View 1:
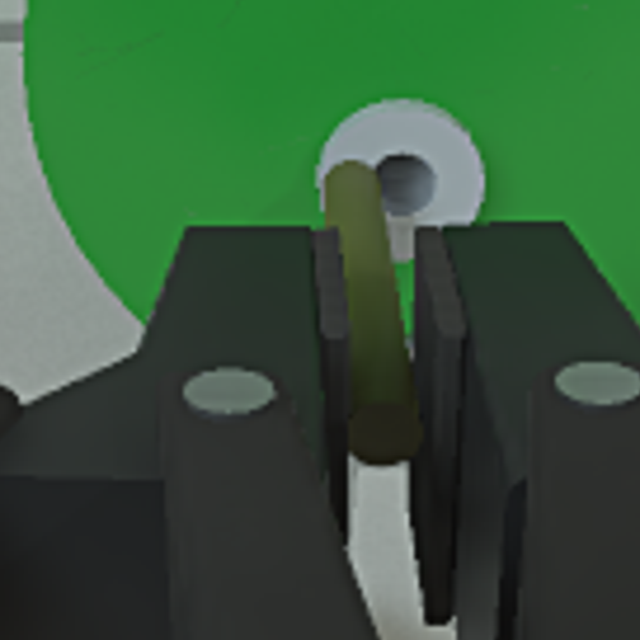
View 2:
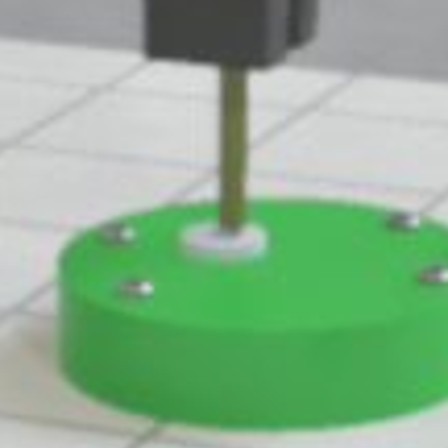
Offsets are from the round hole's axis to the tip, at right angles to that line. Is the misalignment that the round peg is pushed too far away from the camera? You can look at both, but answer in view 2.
Yes
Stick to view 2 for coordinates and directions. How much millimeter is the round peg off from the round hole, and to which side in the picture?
1.7 mm to the right
